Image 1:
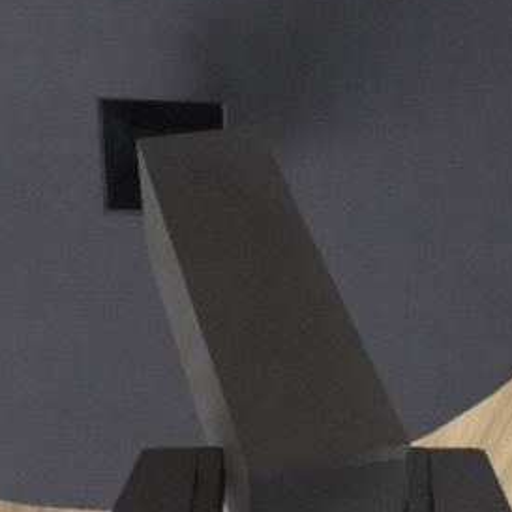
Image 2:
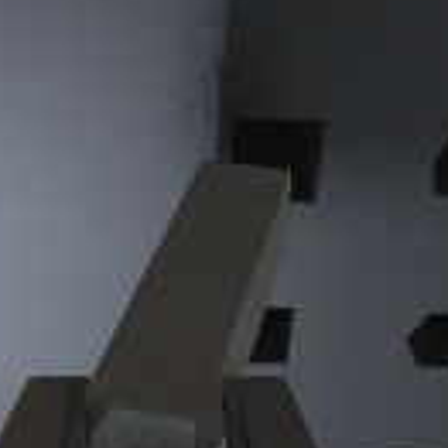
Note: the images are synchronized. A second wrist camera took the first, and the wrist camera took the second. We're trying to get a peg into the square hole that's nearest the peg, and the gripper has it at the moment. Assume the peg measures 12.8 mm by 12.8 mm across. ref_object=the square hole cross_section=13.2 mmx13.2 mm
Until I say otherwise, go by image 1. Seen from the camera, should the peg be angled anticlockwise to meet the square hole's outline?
No
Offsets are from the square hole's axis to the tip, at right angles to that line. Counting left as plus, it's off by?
-4.3 mm
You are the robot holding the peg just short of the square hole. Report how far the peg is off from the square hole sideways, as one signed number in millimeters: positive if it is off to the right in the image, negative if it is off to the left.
+4.3 mm
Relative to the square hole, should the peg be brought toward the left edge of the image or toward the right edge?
It should be brought toward the left edge.
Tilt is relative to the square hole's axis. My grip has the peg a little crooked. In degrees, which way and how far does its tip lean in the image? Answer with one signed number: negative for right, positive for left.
14°
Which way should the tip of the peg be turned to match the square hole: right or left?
Right
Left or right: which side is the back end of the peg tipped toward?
Right
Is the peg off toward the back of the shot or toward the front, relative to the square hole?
Toward the front
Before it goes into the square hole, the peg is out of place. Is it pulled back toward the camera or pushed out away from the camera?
Pulled back
